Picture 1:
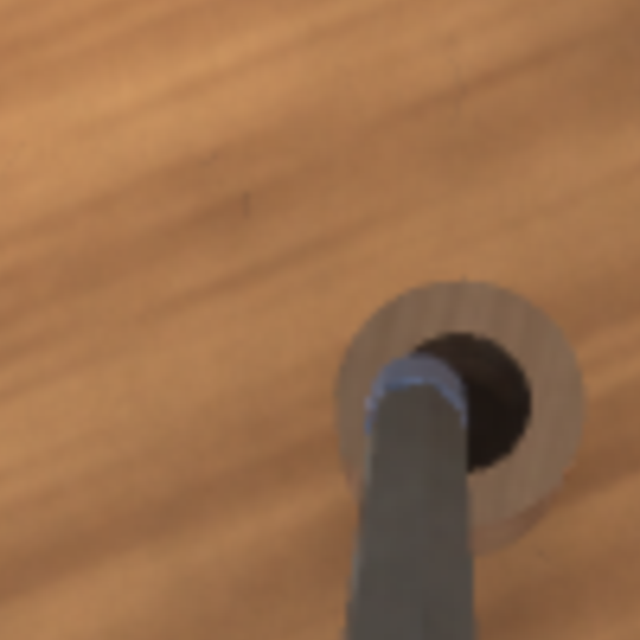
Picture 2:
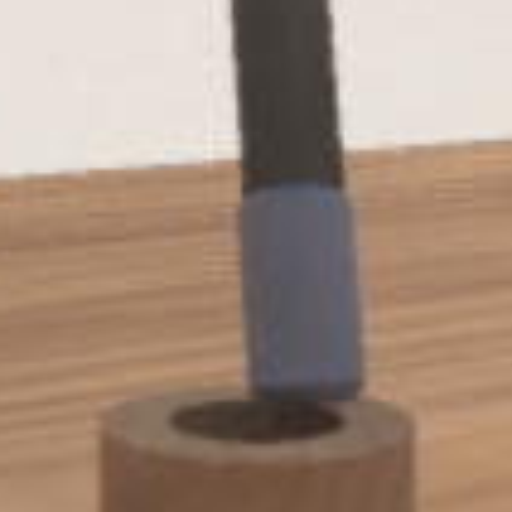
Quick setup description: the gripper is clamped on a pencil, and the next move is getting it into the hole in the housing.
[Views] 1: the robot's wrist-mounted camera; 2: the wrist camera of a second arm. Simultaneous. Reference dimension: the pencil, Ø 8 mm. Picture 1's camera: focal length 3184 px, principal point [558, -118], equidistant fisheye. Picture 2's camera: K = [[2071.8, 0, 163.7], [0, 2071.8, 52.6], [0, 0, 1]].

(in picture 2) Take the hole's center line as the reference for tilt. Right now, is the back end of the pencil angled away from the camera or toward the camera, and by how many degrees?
Away from the camera, 17 degrees
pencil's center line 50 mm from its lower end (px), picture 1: [412, 517]
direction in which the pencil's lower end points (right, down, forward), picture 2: [0.06, 0.97, -0.22]
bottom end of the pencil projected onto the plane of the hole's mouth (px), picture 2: [308, 417]
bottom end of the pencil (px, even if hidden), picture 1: [417, 399]

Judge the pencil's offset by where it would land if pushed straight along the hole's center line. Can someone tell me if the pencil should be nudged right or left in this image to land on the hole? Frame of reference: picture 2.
It should be nudged left.
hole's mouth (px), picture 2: [256, 420]
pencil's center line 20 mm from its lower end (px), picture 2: [287, 111]

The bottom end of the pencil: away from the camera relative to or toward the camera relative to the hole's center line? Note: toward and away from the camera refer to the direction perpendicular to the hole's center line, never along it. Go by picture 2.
away

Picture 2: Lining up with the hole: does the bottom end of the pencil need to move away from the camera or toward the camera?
toward
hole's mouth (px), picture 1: [460, 403]

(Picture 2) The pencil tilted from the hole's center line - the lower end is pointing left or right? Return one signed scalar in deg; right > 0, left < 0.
4

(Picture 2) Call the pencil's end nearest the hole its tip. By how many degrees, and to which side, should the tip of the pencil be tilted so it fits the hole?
4° to the left
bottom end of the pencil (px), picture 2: [308, 402]
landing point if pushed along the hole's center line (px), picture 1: [417, 401]
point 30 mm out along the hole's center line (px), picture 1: [467, 347]

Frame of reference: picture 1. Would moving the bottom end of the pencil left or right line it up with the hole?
right

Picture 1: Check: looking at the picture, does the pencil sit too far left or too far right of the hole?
Too far left
